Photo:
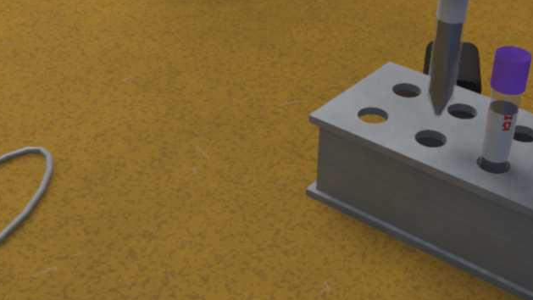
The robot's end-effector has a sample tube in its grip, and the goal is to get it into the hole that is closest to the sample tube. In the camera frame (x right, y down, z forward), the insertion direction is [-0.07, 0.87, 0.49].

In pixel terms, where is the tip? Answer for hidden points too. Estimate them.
(437, 115)

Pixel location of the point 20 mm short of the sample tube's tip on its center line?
(444, 65)

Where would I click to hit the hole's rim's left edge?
(414, 136)

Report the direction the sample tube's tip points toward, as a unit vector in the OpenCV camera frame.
[-0.07, 0.87, 0.49]

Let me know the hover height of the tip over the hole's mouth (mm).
12

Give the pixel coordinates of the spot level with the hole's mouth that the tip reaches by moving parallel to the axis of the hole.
(433, 143)

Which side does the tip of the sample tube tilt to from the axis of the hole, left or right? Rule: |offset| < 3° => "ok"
ok

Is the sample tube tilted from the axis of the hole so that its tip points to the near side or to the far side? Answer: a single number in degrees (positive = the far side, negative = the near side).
0

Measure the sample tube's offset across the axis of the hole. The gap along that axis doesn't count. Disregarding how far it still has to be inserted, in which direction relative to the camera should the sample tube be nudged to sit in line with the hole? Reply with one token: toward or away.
away

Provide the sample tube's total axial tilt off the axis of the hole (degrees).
0
